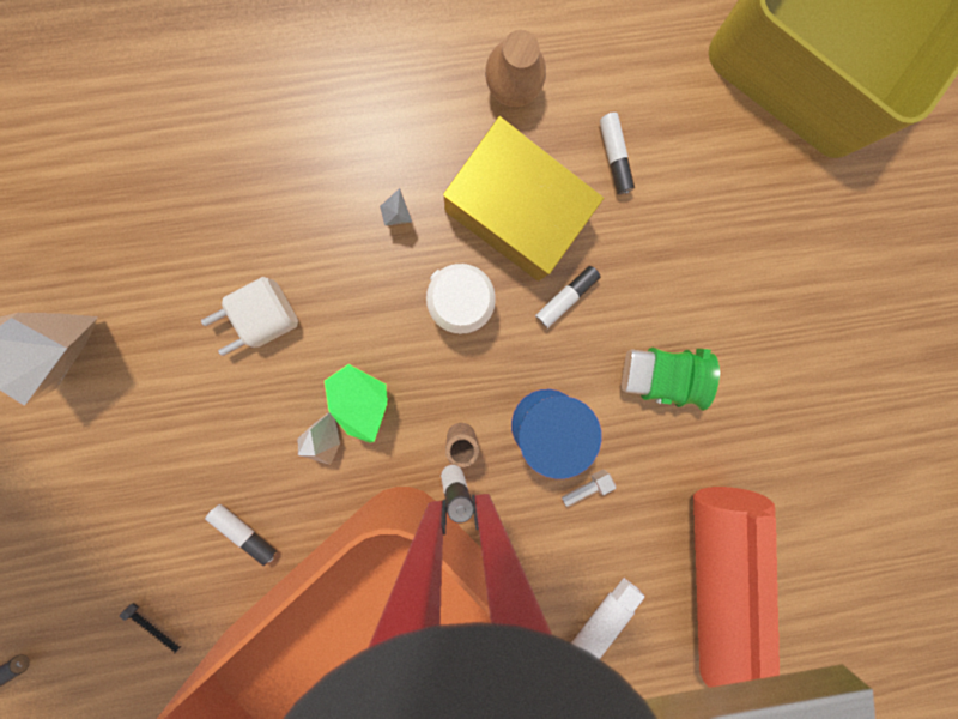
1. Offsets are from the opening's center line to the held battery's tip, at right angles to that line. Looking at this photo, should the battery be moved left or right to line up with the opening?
It should be moved right.

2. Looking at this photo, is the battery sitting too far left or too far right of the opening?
It's sitting too far left.

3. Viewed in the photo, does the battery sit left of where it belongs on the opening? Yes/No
Yes

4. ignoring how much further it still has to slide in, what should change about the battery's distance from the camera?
make it closer

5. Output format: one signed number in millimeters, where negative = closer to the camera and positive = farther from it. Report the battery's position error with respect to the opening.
6.8

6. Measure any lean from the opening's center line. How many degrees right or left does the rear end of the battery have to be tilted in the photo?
5° left.
